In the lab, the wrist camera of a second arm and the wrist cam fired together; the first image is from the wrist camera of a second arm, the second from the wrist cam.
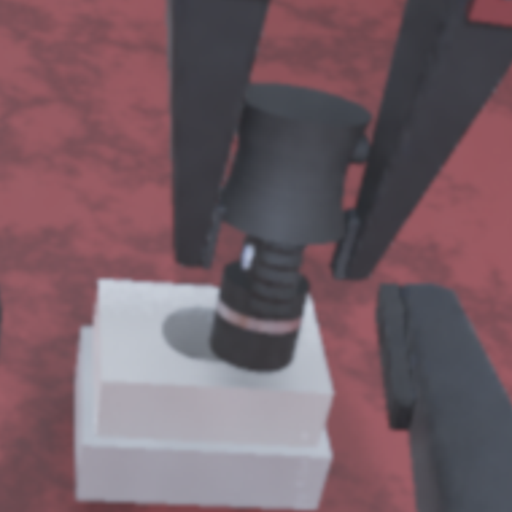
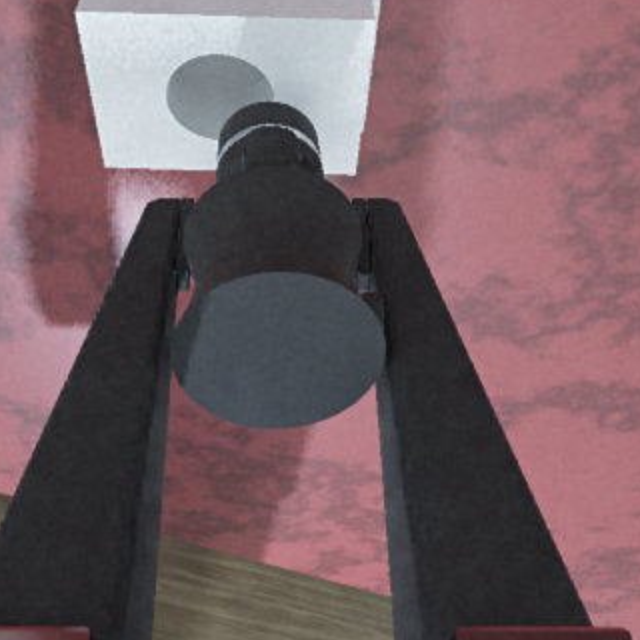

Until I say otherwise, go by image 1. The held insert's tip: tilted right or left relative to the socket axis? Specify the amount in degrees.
0°
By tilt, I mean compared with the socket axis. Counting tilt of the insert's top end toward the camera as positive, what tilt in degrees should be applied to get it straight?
13°
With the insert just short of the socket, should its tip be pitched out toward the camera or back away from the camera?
Back away from the camera
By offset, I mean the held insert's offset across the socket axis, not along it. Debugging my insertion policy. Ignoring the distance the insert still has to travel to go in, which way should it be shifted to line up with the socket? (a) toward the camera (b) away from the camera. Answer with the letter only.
b
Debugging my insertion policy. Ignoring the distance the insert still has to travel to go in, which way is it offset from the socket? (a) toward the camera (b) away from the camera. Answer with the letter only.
a
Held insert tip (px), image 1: [250, 353]
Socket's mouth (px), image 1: [205, 333]
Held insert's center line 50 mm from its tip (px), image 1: [295, 141]
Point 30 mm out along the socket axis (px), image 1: [225, 226]
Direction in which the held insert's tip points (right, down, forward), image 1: [-0.17, 0.89, 0.42]
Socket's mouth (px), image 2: [220, 99]
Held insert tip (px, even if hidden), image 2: [268, 144]
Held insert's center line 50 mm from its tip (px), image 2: [276, 315]
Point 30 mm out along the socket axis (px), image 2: [206, 215]
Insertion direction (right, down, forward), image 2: [0.03, -0.74, 0.68]
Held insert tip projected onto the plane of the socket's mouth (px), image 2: [268, 136]
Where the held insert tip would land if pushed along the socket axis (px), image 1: [249, 361]
